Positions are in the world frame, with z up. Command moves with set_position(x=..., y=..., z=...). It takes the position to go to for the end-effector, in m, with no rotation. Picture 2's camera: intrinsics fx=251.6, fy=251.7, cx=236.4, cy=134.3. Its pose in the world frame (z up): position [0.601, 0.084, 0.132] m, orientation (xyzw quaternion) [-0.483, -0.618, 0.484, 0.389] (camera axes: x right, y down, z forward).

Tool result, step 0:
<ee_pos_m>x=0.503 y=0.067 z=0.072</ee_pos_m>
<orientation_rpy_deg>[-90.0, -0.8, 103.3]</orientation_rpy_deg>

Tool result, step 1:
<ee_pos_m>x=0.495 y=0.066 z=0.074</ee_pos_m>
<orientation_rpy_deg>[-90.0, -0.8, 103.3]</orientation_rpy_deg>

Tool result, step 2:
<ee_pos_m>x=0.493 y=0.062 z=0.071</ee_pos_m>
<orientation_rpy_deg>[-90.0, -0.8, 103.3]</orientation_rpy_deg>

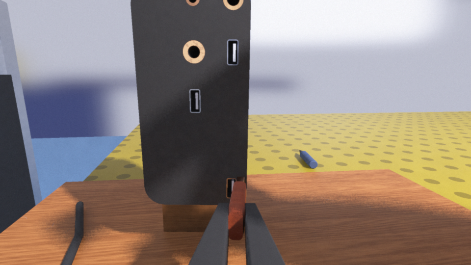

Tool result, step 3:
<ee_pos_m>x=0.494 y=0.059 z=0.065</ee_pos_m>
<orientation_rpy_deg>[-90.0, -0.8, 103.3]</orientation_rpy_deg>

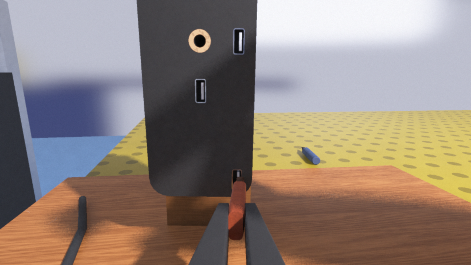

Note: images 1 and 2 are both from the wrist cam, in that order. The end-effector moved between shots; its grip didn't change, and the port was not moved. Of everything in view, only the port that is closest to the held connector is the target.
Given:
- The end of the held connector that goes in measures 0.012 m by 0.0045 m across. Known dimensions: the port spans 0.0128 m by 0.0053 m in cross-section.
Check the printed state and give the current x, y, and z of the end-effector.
x=0.494 y=0.059 z=0.065

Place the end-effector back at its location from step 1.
set_position(x=0.495, y=0.066, z=0.074)

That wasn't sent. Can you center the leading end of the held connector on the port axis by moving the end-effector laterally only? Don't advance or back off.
set_position(x=0.495, y=0.057, z=0.068)

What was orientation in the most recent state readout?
[-90.0, -0.8, 103.3]
